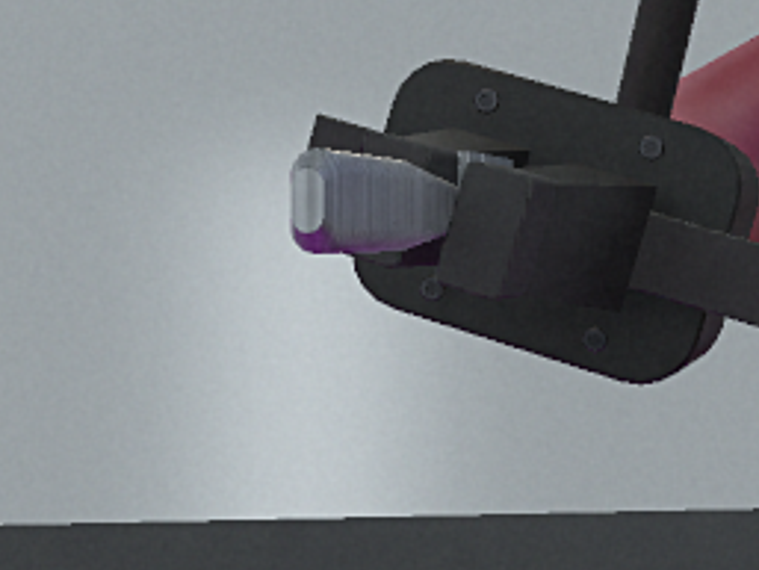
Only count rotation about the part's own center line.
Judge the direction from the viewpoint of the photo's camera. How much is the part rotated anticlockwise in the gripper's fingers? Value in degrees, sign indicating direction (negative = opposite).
16
